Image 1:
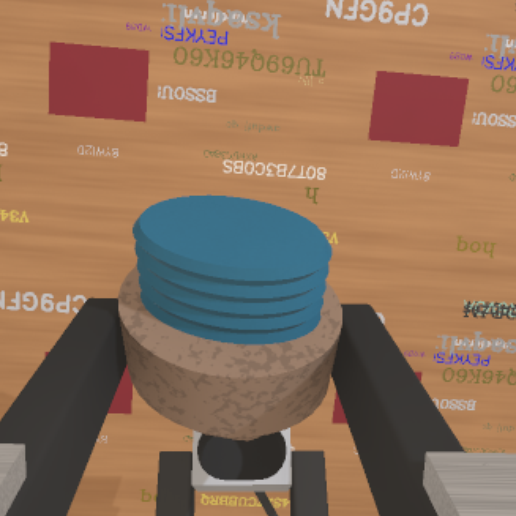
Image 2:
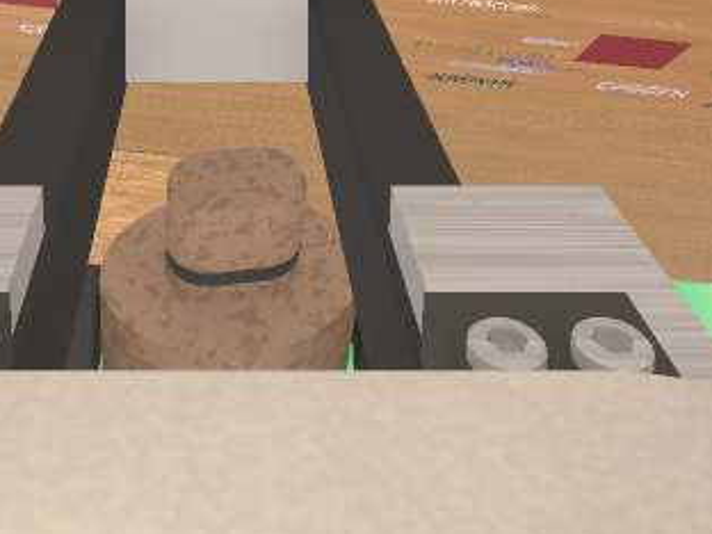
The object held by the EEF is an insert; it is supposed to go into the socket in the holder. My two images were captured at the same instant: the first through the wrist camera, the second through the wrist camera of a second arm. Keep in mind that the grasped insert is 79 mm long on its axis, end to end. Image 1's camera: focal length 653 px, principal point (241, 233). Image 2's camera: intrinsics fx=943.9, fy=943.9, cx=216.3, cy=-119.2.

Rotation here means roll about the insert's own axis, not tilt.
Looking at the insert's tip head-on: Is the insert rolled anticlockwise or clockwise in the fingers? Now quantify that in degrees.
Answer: anticlockwise, 10 degrees

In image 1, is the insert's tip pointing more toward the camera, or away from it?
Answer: away
